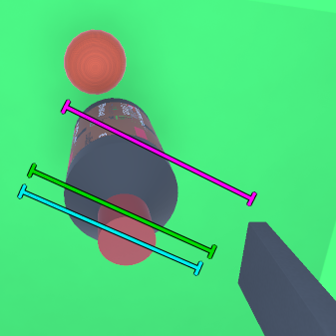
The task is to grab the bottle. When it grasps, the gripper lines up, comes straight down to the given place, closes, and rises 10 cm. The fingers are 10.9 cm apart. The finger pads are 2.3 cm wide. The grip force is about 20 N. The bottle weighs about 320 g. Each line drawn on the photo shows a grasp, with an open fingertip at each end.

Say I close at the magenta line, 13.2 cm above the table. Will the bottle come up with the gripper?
No.
